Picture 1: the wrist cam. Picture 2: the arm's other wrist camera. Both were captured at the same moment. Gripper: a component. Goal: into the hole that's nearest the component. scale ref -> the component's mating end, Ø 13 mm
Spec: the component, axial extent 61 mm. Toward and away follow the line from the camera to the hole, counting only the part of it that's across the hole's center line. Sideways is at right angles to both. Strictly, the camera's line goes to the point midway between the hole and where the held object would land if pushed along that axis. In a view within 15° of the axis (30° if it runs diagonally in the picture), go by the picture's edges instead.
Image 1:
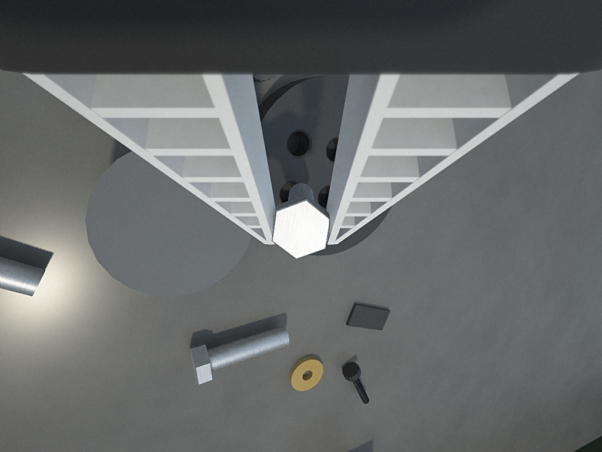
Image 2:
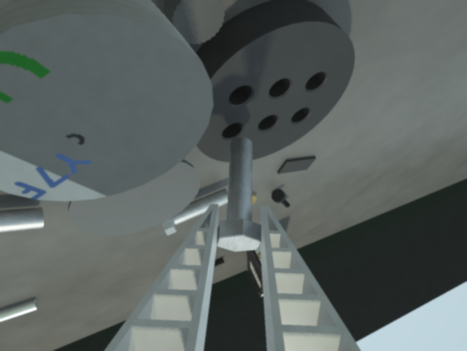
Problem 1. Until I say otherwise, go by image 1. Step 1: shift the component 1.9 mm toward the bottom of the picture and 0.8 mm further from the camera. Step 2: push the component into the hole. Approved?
Not yet. Tilt the component's tail end 12° toward the top of the picture and 23° further from the camera, pivoting on its tip. Then make that move, and slide it straight in.
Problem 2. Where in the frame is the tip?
(301, 195)
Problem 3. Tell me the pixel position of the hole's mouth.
(291, 194)
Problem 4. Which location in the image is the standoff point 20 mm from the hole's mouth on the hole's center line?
(307, 201)
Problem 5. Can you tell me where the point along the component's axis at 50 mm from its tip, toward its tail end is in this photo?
(301, 221)
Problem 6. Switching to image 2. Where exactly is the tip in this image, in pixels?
(241, 144)
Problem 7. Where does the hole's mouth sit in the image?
(233, 131)
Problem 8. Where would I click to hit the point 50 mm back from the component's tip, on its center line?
(239, 223)
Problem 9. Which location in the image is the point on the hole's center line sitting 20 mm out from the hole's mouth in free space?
(246, 156)
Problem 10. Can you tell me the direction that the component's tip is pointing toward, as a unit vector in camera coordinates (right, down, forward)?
[0.04, -0.85, 0.52]
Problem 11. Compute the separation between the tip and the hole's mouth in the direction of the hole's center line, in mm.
11.9 mm
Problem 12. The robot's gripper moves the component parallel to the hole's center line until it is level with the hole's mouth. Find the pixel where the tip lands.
(233, 129)
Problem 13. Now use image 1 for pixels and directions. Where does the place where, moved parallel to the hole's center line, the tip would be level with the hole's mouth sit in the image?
(291, 190)
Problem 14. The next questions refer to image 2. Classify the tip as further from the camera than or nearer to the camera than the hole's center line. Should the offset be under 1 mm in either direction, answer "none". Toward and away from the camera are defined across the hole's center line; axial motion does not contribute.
Nearer
